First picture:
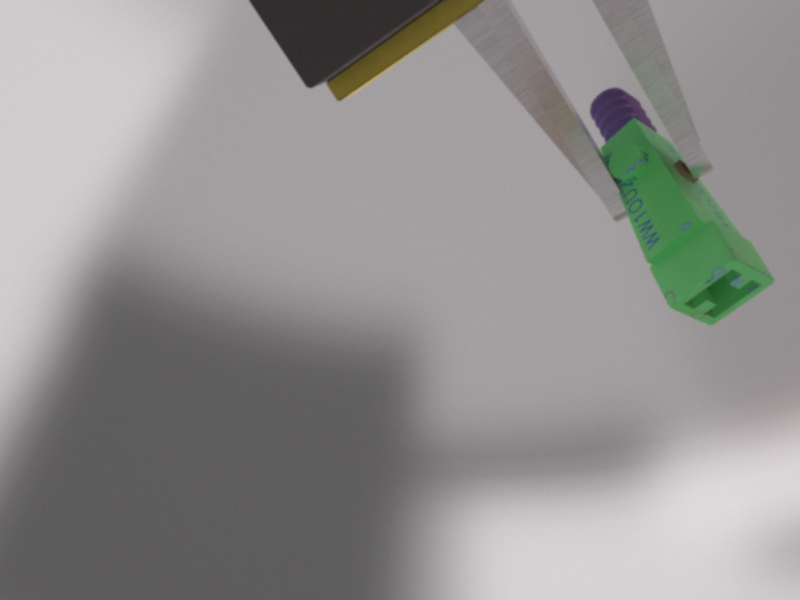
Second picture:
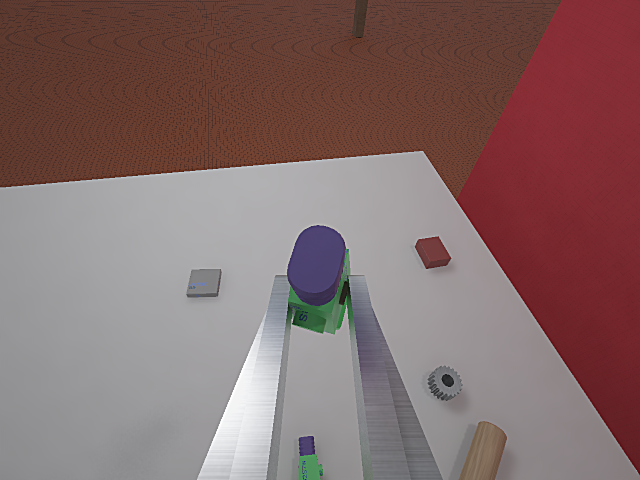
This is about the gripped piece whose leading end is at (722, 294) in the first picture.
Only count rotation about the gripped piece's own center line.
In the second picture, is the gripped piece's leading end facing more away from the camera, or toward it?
Away

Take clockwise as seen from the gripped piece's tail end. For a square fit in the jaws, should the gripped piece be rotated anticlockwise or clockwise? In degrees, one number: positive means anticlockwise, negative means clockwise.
16
